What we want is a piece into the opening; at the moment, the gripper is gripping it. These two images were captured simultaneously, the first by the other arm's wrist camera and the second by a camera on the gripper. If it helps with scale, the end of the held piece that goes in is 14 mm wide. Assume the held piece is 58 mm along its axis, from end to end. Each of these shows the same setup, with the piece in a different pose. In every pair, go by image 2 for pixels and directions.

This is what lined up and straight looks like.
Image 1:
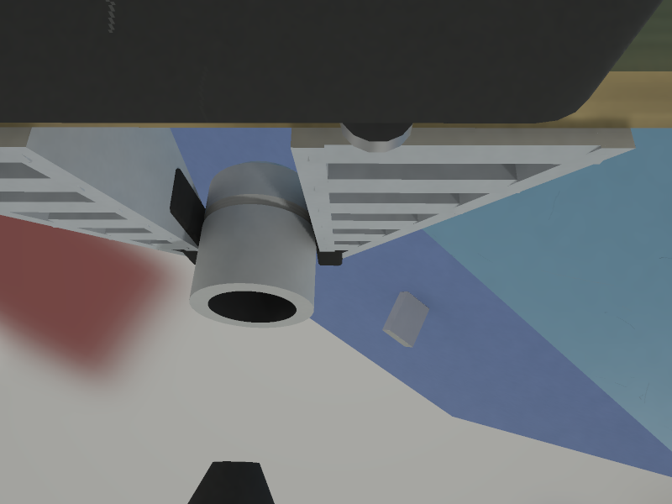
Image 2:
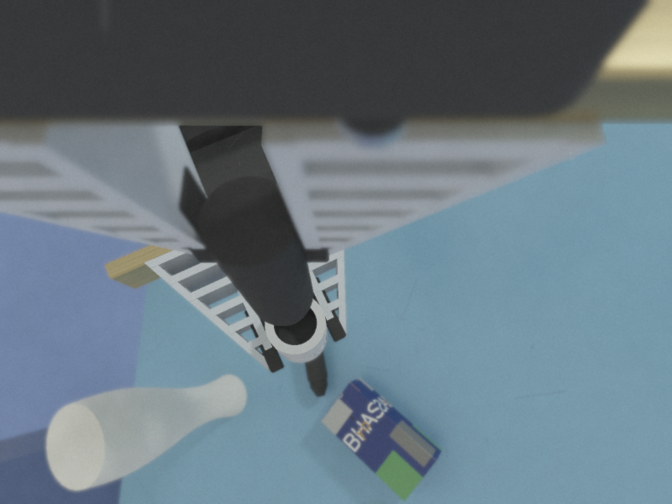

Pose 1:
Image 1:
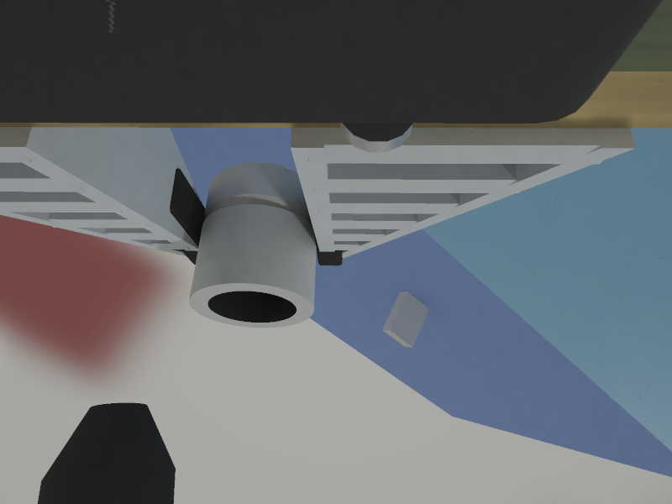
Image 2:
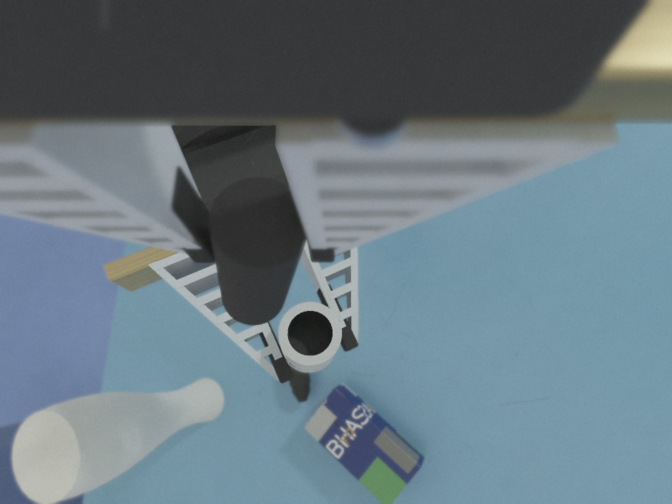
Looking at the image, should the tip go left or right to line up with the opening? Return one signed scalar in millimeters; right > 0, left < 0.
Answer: 16
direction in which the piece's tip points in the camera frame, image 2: [-0.19, 0.35, 0.92]

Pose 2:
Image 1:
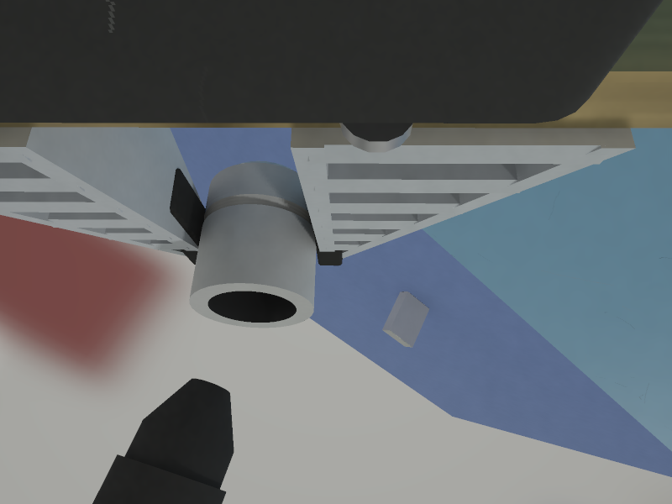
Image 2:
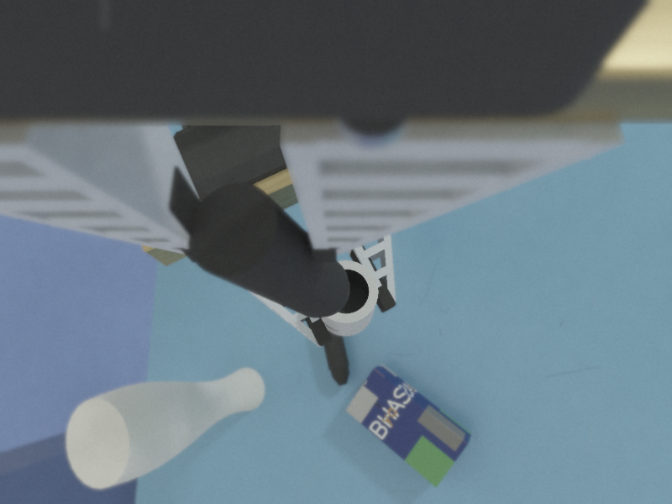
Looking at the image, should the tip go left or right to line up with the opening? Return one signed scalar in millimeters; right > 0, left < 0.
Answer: 4
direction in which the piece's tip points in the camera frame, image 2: [0.27, 0.28, 0.92]

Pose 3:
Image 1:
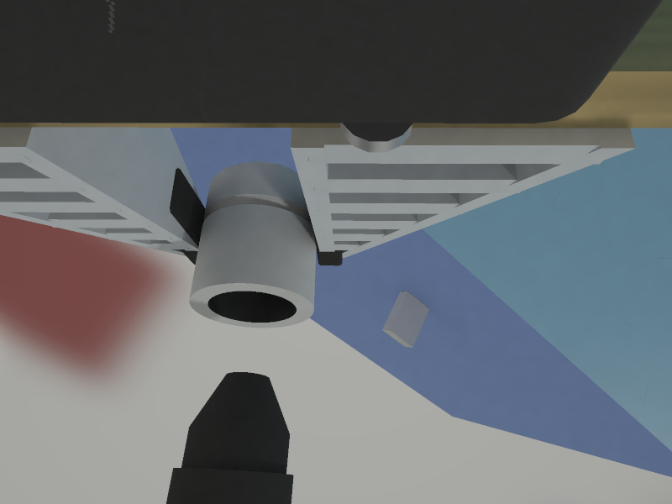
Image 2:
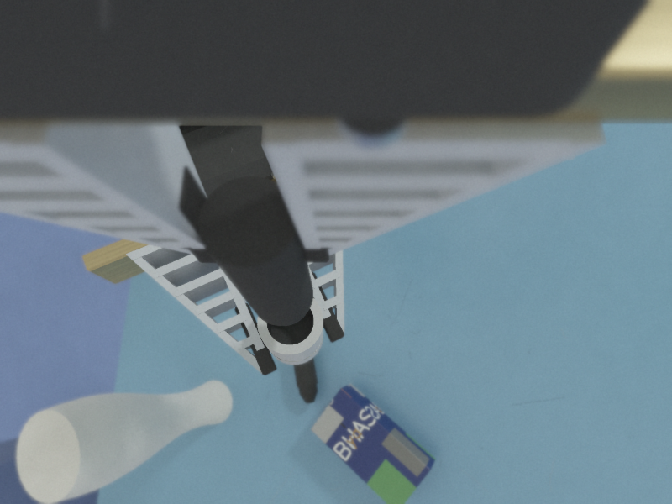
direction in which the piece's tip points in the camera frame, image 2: [0.01, 0.35, 0.94]

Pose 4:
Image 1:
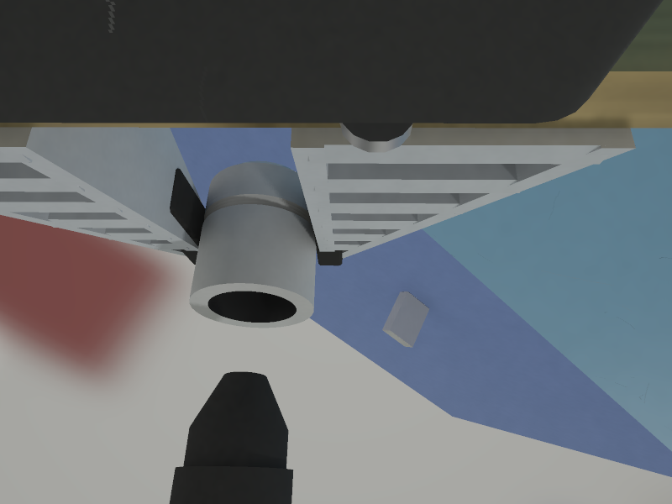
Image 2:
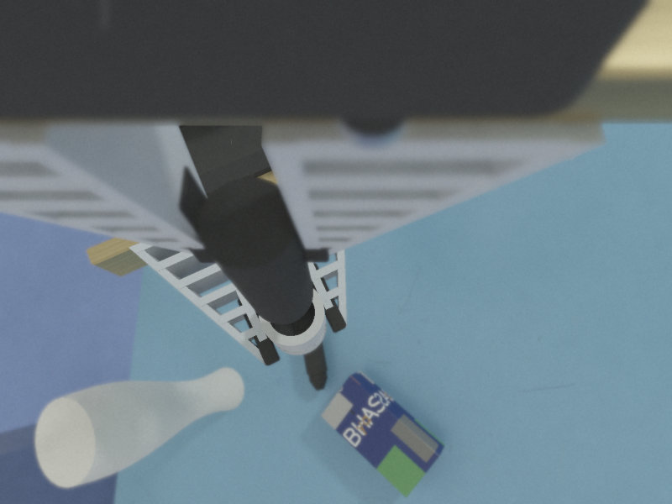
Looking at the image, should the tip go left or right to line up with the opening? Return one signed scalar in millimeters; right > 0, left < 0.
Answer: 0
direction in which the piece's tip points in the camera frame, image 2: [0.01, 0.34, 0.94]
